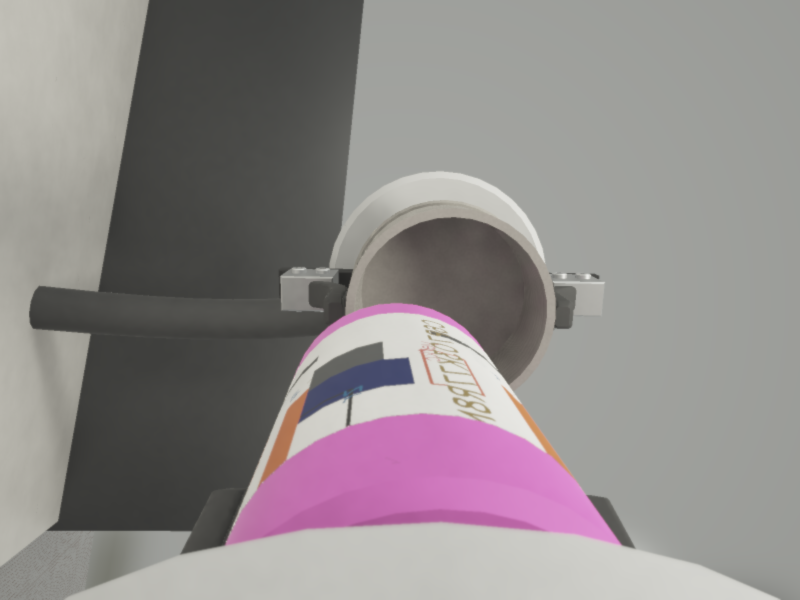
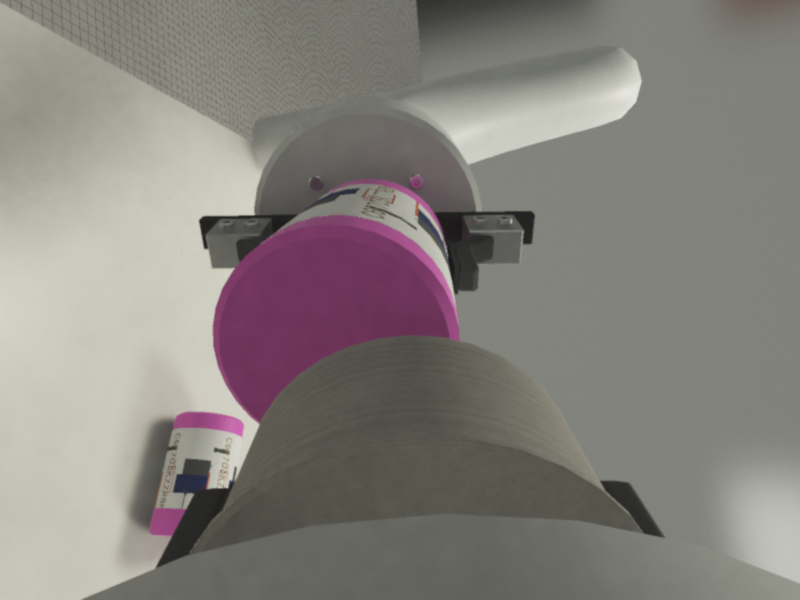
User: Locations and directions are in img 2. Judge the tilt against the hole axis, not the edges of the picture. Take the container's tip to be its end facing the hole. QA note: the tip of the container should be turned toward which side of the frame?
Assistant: Right

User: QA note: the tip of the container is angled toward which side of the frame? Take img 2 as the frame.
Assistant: Left

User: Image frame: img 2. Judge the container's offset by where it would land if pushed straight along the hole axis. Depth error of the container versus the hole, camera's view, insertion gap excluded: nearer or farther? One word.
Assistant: nearer

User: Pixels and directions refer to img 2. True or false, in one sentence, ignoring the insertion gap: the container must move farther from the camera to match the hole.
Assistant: True, it must move farther from the camera.

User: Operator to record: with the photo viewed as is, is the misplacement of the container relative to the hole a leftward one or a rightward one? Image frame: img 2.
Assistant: Leftward

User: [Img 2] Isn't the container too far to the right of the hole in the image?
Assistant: No
